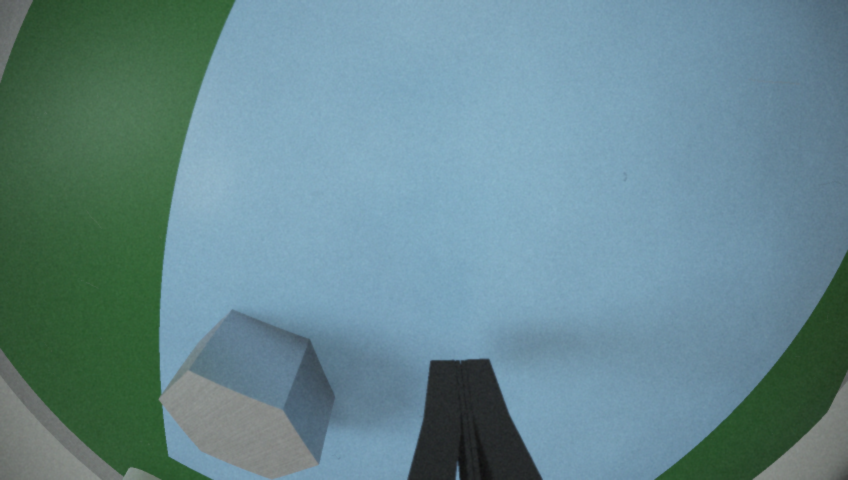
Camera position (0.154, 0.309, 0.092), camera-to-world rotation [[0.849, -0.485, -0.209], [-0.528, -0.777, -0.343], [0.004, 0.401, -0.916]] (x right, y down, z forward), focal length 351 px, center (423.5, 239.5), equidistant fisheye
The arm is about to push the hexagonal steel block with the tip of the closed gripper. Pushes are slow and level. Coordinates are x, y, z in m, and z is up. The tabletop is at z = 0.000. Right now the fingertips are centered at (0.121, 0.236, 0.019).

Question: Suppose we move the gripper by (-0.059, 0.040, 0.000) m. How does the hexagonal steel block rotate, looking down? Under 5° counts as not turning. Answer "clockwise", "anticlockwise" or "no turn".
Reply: anticlockwise
